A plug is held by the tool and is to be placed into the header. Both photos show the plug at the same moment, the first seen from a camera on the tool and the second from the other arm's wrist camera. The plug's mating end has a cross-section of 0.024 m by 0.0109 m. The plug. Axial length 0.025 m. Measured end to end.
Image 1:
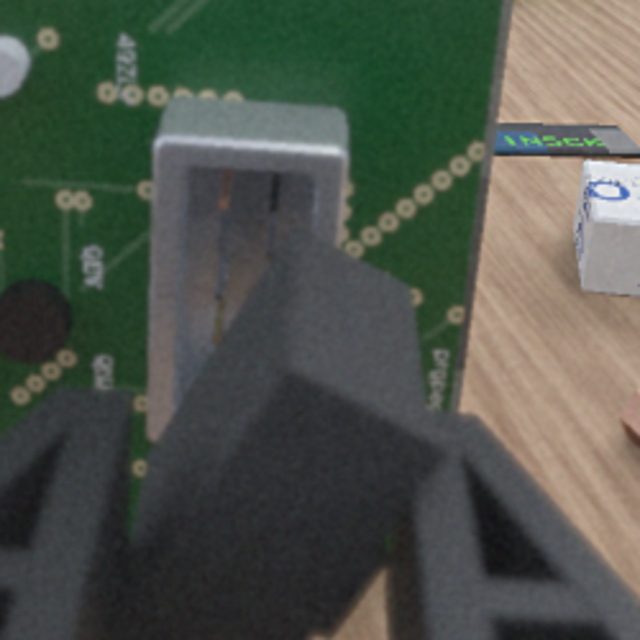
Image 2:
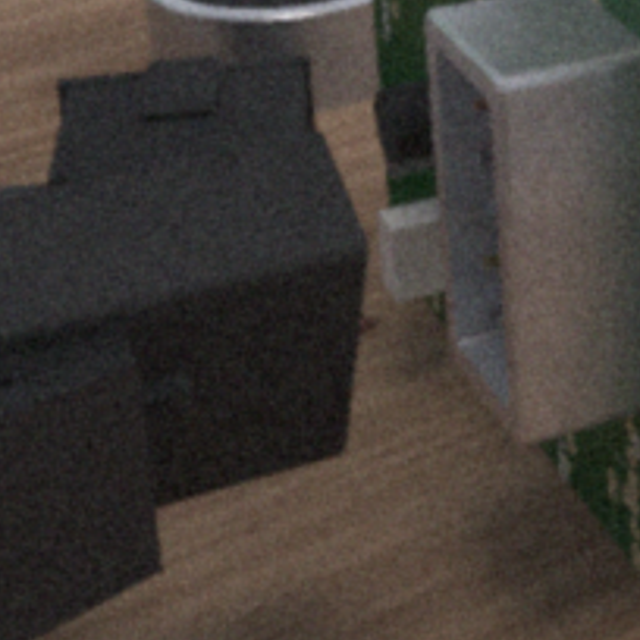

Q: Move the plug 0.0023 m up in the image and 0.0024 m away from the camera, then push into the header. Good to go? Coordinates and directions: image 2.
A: No. Roll the plug 26 degrees counterclockwise, as seen from its rear end. Then make that move, and guide it straight in.
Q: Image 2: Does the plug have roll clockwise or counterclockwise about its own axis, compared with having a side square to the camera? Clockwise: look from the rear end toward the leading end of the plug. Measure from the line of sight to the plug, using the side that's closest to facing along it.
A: counterclockwise
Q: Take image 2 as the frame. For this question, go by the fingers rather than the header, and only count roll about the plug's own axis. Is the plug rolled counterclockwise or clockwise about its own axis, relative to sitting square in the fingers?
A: clockwise
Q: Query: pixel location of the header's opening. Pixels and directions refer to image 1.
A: [242, 305]
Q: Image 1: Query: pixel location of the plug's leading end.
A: [276, 377]
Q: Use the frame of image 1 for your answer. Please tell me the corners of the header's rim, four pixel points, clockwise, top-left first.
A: [180, 164], [319, 174], [299, 434], [171, 426]
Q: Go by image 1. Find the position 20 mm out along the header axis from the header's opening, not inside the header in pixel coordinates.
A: [229, 421]
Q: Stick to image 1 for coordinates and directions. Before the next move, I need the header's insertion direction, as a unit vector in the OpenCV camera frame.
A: [-0.01, -0.45, 0.89]
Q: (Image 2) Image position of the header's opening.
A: [472, 227]
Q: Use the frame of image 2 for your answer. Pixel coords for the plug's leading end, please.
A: [334, 295]
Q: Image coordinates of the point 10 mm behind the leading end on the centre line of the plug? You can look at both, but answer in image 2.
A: [184, 333]
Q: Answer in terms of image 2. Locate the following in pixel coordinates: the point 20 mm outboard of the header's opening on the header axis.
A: [186, 298]
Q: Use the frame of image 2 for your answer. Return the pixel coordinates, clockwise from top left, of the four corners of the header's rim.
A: [434, 44], [489, 99], [509, 412], [455, 343]
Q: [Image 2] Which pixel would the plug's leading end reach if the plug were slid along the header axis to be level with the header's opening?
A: [488, 256]
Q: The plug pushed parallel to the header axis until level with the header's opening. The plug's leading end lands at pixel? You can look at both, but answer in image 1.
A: [280, 317]
